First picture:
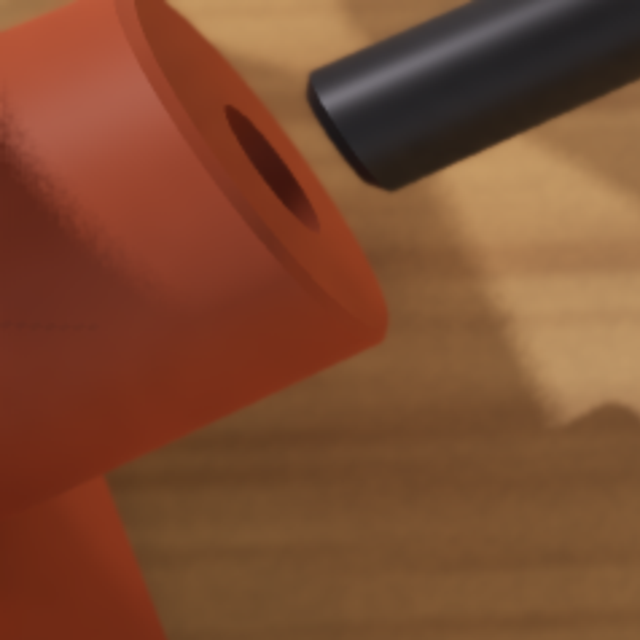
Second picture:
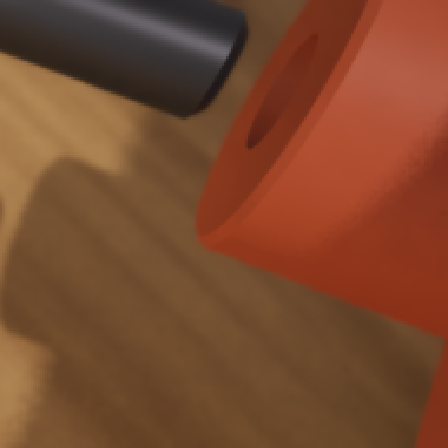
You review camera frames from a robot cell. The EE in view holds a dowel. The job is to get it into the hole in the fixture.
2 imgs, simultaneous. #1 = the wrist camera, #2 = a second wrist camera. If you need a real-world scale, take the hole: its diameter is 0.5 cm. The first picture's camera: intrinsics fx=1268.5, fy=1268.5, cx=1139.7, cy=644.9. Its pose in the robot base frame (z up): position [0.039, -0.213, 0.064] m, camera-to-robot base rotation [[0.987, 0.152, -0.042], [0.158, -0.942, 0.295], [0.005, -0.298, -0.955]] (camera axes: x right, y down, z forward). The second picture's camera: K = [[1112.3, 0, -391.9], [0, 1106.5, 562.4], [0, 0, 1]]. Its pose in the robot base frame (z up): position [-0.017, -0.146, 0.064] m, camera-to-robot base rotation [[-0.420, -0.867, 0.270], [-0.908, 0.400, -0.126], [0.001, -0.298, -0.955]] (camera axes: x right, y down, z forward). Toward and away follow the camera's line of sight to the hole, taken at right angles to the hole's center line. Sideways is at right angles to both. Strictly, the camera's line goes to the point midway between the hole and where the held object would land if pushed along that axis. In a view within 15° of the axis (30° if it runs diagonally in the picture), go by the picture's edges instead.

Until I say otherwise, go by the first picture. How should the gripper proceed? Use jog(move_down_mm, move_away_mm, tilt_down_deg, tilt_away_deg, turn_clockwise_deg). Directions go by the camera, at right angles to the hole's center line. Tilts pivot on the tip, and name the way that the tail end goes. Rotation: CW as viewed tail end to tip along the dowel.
jog(0.1, 0.1, 0, 0, 0)
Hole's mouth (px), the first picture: (274, 170)
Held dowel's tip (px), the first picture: (338, 139)
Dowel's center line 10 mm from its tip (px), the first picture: (582, 30)
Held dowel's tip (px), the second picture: (224, 70)
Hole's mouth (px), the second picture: (280, 92)
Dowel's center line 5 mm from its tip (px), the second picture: (116, 31)
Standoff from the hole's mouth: 2.6 mm
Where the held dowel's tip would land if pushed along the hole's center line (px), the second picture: (281, 91)
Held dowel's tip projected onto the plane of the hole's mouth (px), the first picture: (272, 168)
